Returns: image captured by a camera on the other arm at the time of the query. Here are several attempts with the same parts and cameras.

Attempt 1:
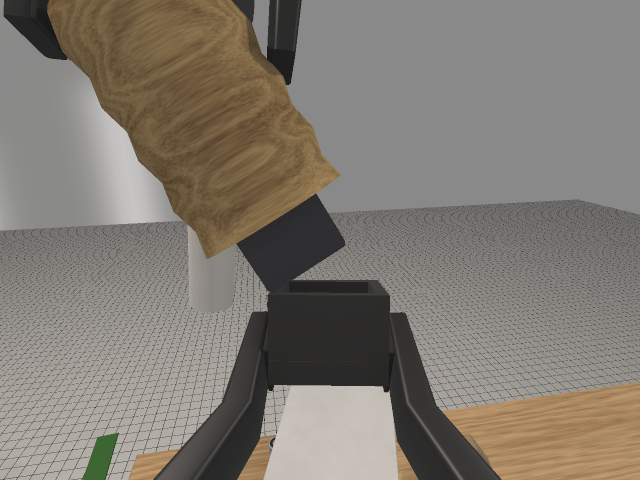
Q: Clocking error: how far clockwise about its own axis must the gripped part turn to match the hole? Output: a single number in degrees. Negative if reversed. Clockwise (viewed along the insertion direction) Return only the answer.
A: 10

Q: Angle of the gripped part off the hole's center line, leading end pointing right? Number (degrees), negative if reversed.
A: 31

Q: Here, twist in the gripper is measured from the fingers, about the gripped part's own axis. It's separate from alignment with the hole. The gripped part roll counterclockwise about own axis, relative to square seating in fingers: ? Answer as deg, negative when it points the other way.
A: 1

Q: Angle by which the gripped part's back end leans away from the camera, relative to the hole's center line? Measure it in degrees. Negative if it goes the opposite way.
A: -8

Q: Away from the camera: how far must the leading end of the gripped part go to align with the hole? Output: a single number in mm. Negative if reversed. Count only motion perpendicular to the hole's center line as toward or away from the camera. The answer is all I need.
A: 0.7
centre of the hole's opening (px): (328, 286)
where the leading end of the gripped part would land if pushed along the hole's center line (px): (305, 287)

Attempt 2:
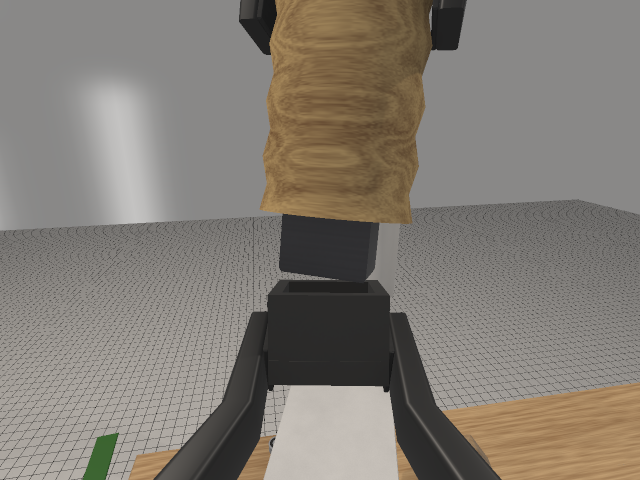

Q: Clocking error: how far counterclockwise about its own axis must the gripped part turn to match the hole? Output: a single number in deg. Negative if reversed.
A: 15

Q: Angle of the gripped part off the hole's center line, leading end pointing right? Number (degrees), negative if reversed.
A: -5

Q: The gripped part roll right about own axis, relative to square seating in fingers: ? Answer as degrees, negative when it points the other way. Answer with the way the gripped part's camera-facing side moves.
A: 0

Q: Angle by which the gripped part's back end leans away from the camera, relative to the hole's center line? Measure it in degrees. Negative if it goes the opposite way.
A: -4

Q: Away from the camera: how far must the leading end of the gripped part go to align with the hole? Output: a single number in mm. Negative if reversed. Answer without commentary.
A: 0.0
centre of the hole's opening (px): (328, 286)
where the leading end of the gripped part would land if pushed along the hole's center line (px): (328, 286)

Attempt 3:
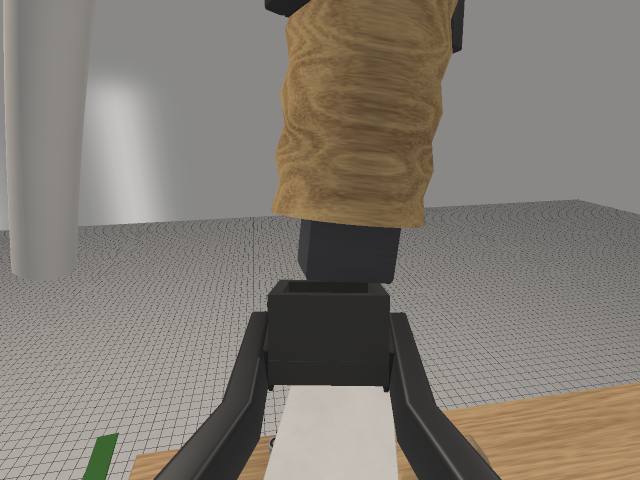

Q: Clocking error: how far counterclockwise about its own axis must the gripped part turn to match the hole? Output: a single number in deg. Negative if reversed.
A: -13

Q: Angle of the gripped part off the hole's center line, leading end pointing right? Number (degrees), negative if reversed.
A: -6

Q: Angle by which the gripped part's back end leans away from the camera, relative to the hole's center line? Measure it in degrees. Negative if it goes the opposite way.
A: -7

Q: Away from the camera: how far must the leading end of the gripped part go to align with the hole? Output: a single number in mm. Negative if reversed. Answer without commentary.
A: 0.4
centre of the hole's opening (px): (328, 286)
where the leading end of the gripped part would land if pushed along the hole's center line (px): (342, 287)

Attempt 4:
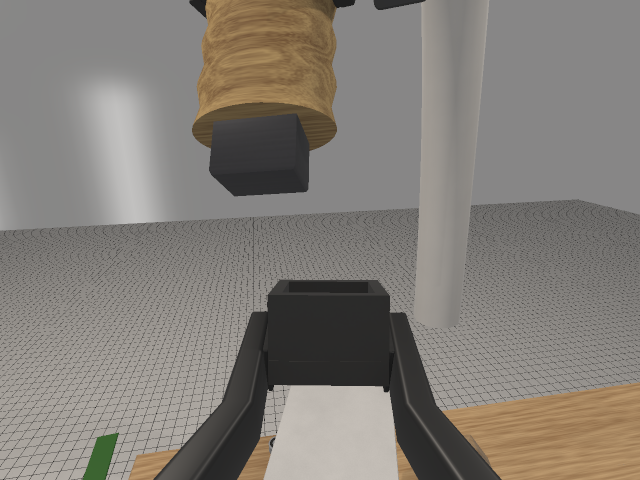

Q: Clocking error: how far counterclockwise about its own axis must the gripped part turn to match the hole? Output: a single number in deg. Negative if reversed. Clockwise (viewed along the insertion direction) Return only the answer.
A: 9

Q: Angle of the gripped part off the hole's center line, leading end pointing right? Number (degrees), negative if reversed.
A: -2

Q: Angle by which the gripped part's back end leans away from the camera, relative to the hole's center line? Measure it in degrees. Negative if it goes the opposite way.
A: 18

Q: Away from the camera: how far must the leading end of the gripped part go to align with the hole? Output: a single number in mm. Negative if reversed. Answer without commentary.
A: -2.3
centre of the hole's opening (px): (328, 286)
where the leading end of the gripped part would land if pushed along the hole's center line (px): (262, 286)

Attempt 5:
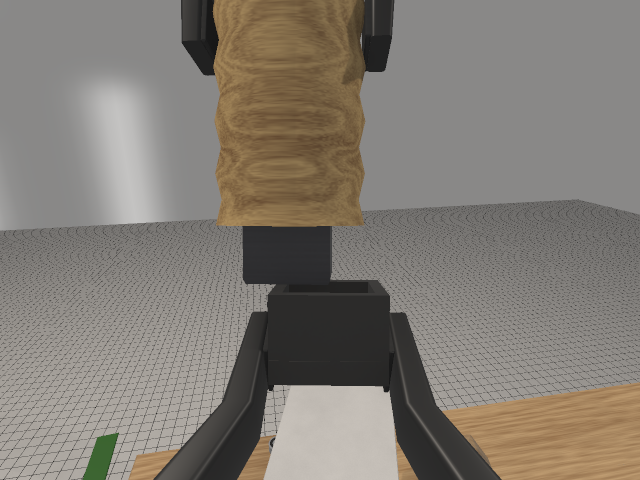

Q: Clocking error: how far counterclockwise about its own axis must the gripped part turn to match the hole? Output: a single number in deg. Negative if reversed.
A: 2

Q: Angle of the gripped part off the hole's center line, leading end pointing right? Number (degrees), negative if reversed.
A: 0

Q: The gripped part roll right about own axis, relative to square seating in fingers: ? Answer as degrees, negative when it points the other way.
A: 0

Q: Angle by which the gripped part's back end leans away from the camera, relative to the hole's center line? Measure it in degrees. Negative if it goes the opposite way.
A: 0

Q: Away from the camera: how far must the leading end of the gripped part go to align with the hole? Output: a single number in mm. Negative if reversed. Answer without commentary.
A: -4.1
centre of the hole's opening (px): (328, 286)
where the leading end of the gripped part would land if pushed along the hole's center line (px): (290, 284)

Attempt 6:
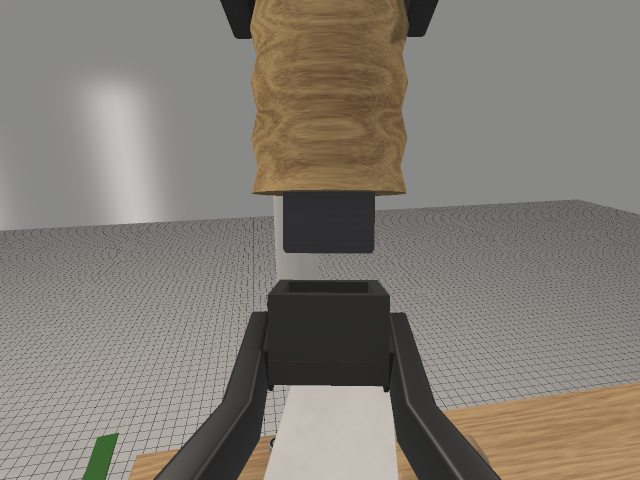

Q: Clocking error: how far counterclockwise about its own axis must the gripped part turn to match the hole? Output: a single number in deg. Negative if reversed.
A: 0

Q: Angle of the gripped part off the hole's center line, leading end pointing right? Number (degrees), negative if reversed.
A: 0

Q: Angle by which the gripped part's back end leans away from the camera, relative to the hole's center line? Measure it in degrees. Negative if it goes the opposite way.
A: 0

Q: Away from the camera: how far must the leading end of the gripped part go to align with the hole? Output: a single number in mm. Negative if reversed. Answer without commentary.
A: 0.0
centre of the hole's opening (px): (328, 286)
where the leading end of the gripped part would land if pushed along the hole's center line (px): (328, 286)

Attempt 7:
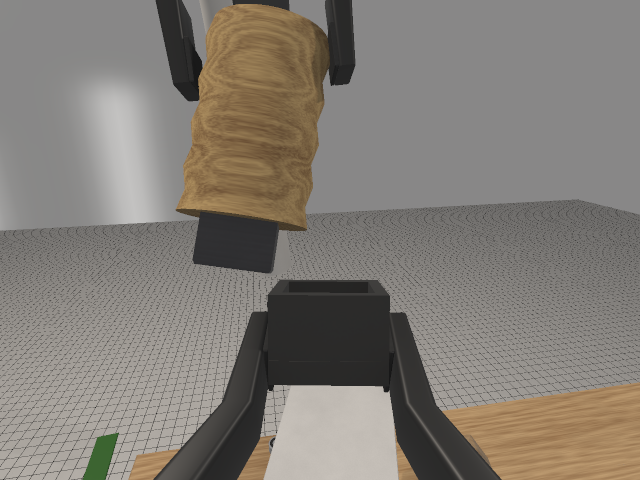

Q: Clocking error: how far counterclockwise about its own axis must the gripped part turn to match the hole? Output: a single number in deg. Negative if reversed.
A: -5

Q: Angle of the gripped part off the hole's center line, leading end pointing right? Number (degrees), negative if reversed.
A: -9

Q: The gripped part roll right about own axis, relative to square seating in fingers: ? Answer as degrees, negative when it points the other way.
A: 2

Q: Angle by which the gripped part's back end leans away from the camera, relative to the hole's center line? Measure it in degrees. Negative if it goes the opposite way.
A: 8

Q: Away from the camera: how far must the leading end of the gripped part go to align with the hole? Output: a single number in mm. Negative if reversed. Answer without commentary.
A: -19.5
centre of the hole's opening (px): (328, 286)
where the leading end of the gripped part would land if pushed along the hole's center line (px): (235, 277)

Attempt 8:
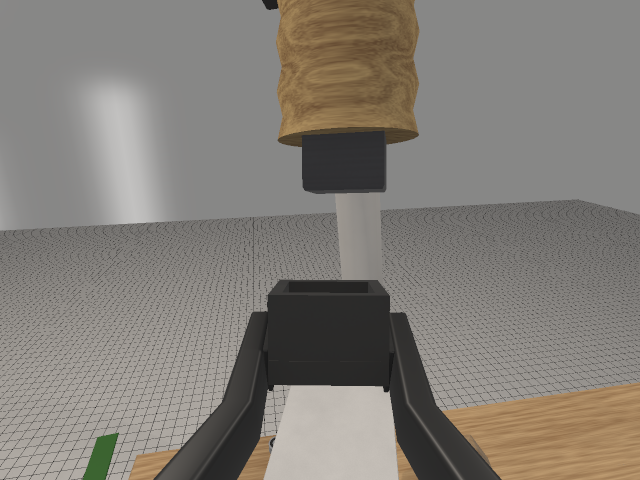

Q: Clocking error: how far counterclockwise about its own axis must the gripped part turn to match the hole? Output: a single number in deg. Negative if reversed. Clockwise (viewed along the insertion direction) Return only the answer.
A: 11

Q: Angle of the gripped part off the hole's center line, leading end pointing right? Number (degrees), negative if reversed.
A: 1

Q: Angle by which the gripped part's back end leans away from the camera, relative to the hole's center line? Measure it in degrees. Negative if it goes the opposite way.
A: 0

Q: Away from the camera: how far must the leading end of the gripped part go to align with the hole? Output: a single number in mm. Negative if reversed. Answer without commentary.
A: -11.2
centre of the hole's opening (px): (328, 286)
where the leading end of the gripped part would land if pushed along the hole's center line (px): (346, 280)
